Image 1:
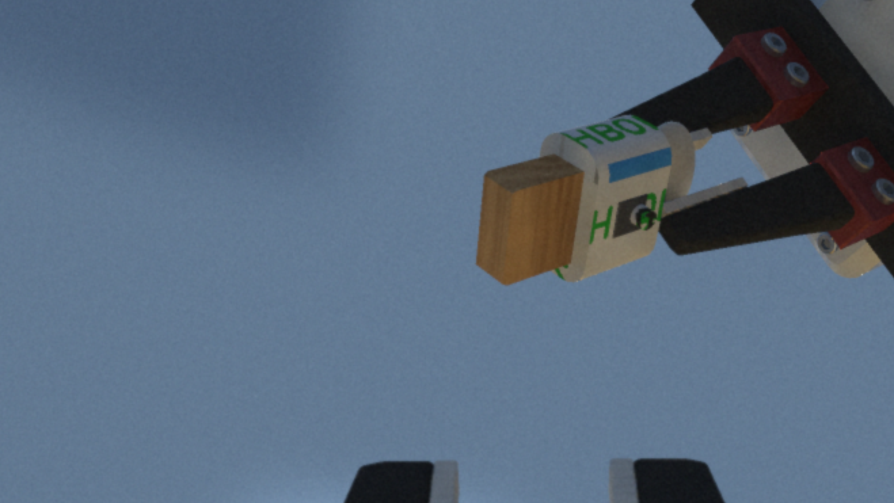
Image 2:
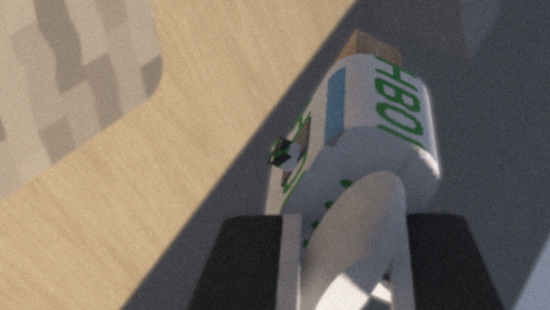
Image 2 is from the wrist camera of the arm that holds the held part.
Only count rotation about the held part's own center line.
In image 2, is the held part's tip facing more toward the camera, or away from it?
away

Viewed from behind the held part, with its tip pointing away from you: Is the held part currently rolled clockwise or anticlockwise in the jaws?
clockwise
